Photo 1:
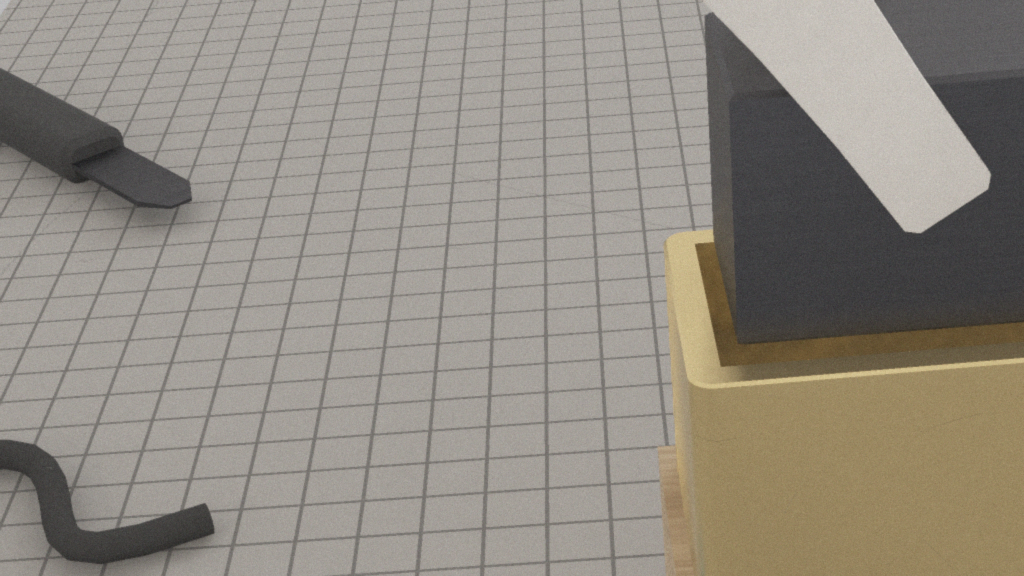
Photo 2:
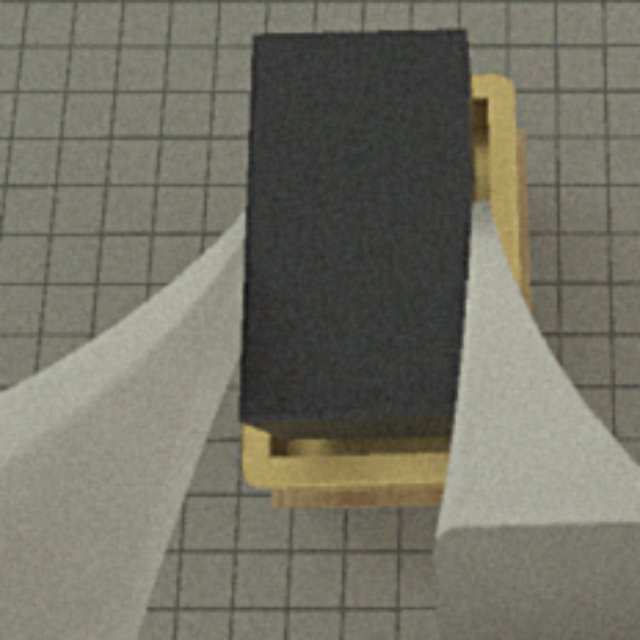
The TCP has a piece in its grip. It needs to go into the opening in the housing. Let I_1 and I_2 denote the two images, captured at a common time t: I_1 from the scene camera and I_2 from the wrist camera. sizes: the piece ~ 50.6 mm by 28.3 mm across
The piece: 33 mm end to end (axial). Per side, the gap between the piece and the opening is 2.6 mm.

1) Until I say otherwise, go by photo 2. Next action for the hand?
It's lined up and straight, so push it straight in.
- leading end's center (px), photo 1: (922, 277)
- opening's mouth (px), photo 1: (922, 283)
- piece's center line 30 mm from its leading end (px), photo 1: (925, 59)
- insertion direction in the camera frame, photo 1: [0.09, 0.88, 0.47]
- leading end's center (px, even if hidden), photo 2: (384, 269)
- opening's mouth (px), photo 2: (383, 269)
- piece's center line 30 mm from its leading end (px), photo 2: (360, 221)
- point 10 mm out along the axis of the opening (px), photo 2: (376, 255)
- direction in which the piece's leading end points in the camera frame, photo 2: [0.00, 0.28, 0.96]
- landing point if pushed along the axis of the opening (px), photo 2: (385, 270)
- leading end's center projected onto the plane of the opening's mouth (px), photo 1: (921, 284)
